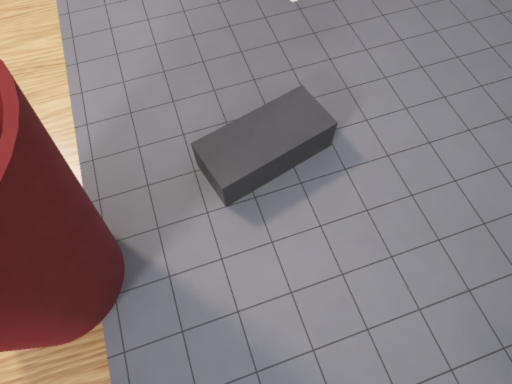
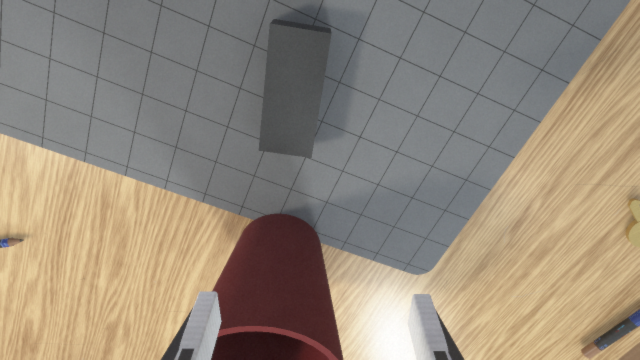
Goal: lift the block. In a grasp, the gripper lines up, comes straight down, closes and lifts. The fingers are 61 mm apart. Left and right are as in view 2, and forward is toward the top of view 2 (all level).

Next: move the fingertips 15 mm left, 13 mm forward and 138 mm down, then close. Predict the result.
It's held firmly, and lifts cleanly.

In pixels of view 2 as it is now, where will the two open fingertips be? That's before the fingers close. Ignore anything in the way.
(243, 120) and (341, 122)

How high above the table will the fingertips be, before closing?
4 mm
